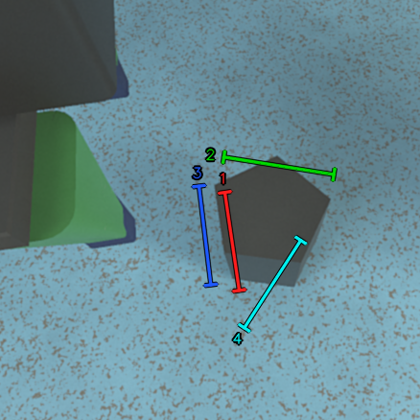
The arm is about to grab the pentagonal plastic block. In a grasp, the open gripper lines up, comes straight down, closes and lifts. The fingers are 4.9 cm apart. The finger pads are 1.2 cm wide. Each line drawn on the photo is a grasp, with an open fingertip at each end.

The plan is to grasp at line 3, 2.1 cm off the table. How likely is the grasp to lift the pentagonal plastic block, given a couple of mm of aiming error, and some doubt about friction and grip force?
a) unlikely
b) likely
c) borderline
a
